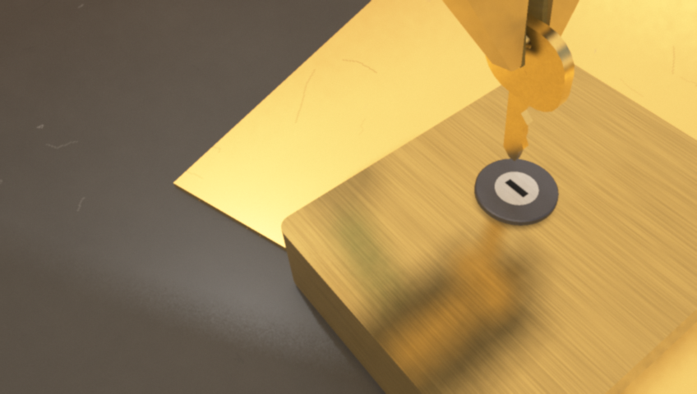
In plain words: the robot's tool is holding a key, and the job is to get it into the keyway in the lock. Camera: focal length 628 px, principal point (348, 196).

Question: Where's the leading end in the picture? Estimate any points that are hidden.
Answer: (514, 157)
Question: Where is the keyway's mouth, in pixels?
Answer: (516, 188)
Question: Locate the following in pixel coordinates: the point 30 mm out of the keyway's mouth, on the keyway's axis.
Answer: (532, 120)
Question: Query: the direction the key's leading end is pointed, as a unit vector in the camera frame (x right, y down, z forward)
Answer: [0.15, 0.53, 0.84]
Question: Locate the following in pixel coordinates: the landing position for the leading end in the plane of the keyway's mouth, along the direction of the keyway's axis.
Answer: (509, 178)
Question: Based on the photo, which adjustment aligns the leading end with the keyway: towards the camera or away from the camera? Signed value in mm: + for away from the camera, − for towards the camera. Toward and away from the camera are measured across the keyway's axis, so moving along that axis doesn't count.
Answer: -3.4
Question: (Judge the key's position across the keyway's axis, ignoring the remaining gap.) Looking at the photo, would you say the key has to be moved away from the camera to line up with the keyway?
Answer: No
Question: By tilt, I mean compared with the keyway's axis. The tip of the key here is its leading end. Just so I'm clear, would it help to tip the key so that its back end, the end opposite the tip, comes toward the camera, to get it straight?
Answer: No
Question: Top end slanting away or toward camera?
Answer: toward
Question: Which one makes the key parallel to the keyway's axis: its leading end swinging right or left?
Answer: left
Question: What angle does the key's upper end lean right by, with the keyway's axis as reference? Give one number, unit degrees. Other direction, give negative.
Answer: -3
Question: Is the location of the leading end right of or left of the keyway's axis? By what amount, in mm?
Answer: 2.8 mm left
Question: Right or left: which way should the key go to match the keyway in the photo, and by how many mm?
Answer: Right, 2.8 mm
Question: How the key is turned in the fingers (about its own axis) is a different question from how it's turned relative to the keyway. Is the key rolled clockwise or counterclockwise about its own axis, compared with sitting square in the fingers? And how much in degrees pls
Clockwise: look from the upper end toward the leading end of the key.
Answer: 1° counterclockwise
